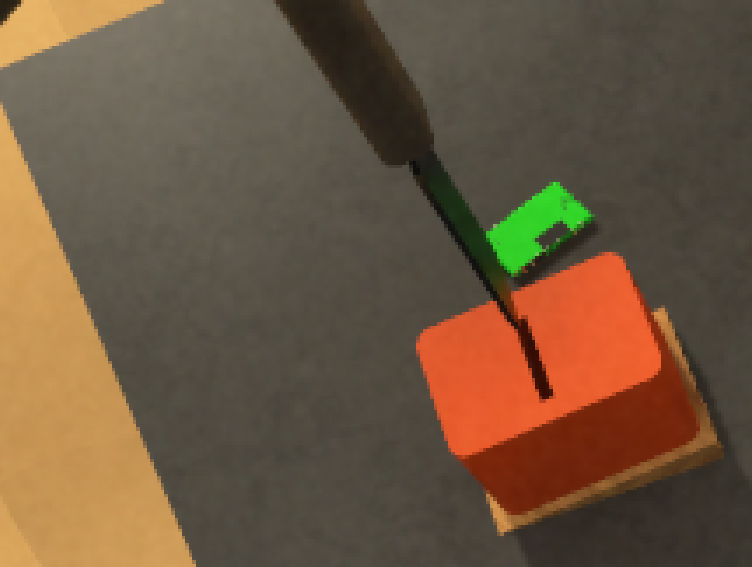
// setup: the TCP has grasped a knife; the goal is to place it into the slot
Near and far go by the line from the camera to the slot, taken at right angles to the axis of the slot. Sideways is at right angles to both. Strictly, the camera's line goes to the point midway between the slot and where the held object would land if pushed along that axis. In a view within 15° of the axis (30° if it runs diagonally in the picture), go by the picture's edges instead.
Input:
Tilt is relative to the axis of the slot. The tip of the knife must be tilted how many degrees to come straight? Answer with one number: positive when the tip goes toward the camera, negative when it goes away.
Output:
-4°
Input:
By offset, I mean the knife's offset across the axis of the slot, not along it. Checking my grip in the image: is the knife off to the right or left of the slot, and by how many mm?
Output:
Right, 3.2 mm
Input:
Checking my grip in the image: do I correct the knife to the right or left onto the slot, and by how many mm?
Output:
Left, 3.2 mm
